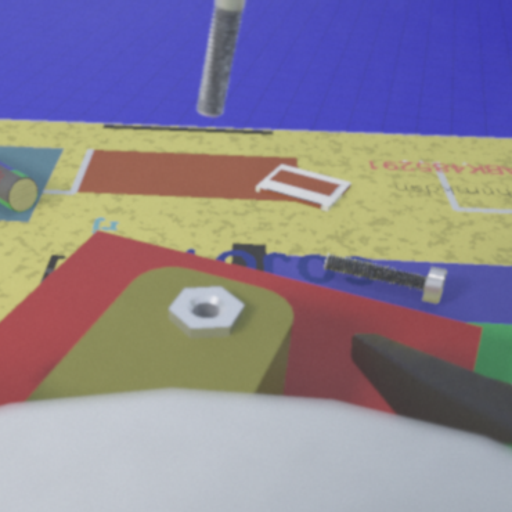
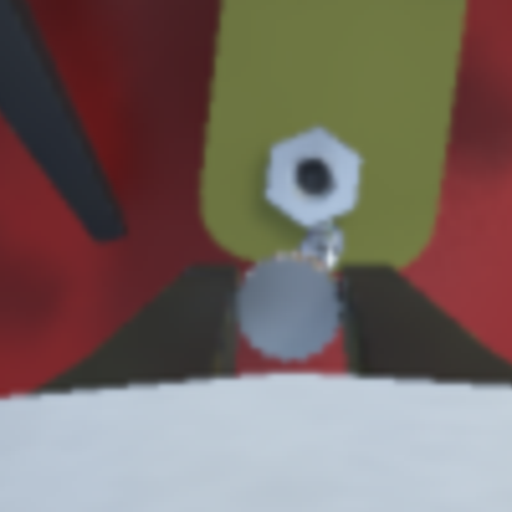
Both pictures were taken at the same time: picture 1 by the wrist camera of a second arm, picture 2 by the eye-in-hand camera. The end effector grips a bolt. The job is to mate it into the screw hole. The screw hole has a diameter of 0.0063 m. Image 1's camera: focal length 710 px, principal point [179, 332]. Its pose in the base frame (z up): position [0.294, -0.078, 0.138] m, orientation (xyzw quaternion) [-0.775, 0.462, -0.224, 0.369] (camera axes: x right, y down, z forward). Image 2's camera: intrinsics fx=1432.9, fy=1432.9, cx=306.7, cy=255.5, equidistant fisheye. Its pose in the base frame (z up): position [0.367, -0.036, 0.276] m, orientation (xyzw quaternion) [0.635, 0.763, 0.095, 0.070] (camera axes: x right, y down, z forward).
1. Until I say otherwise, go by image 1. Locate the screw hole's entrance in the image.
[206, 306]
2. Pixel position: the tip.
[209, 111]
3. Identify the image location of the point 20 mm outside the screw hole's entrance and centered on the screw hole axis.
[209, 228]
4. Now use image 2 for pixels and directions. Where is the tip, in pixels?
[325, 239]
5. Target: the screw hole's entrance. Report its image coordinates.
[313, 177]
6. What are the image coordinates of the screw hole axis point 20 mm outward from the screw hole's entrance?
[315, 201]
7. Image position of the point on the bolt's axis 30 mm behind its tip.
[293, 299]
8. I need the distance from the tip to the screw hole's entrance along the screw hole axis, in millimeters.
44 mm
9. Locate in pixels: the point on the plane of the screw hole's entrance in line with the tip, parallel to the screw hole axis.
[318, 179]
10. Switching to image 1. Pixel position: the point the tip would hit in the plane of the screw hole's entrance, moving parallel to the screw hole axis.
[203, 305]
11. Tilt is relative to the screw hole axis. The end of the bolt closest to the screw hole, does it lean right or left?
It leans left.
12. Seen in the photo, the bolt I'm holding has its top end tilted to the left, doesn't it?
No
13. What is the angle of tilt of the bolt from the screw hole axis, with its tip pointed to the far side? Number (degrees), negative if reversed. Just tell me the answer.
2
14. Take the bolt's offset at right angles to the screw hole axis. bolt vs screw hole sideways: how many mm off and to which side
1 mm, left
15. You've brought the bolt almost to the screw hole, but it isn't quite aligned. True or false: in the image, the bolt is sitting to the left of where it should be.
True
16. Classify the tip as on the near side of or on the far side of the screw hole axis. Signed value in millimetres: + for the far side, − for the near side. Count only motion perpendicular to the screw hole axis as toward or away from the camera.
1
